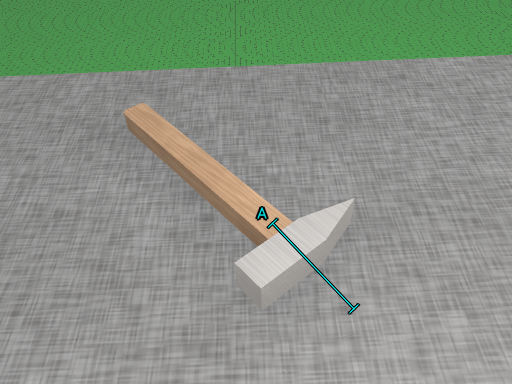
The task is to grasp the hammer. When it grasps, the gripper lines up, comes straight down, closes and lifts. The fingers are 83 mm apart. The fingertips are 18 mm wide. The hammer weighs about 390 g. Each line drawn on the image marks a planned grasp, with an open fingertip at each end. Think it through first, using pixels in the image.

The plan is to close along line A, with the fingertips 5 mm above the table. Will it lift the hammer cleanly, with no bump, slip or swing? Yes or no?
Open fingertips: (272, 223) and (353, 308)
Way in: a finger hits the hammer at (274, 208).
Answer: No
